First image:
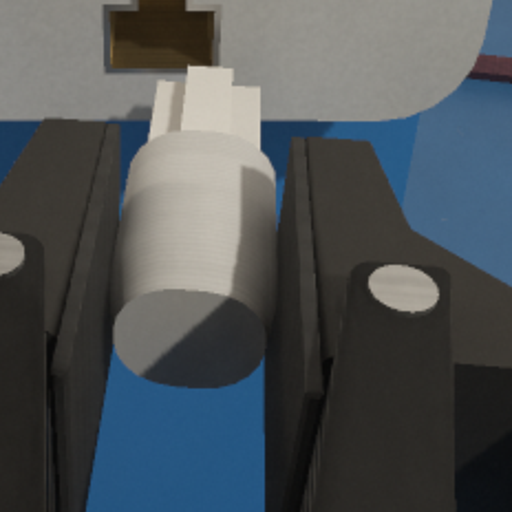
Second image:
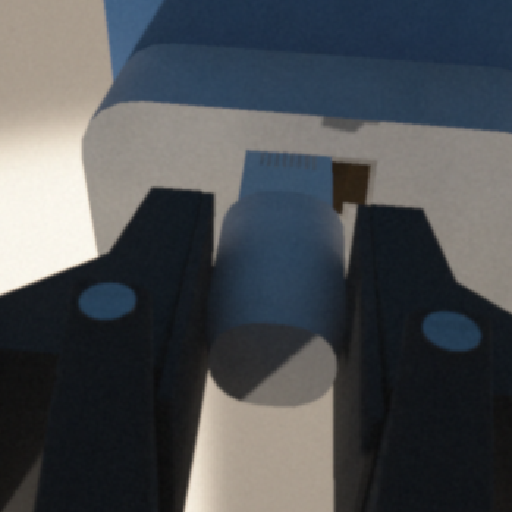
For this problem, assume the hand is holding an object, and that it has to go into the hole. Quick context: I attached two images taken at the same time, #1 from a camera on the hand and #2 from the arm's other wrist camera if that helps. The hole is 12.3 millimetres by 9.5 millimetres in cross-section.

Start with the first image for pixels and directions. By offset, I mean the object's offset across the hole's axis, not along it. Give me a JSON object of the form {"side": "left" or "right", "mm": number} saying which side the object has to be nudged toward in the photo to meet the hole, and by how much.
{"side": "left", "mm": 4.9}
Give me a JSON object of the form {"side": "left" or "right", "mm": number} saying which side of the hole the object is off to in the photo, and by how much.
{"side": "right", "mm": 4.9}
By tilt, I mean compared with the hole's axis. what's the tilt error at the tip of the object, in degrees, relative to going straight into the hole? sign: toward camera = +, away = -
+3°
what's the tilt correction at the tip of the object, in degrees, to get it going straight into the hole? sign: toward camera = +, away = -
-3°
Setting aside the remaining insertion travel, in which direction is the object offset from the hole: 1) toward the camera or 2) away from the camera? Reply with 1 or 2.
2
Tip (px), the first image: (207, 107)
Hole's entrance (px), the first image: (161, 40)
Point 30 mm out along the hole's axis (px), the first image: (162, 174)
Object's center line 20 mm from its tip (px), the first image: (198, 213)
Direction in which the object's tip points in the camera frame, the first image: [0.10, -0.62, 0.78]
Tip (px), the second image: (287, 173)
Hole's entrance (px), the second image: (326, 181)
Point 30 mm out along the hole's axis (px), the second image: (304, 324)
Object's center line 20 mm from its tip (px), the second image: (280, 260)
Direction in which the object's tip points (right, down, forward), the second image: [0.10, -0.62, 0.78]
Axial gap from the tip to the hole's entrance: 6.7 mm
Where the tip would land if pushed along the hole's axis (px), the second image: (292, 146)
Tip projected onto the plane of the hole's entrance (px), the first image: (204, 81)
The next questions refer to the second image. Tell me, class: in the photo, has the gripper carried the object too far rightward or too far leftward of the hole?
It has carried it too far leftward.
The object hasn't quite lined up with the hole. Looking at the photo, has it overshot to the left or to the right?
It has overshot to the left.
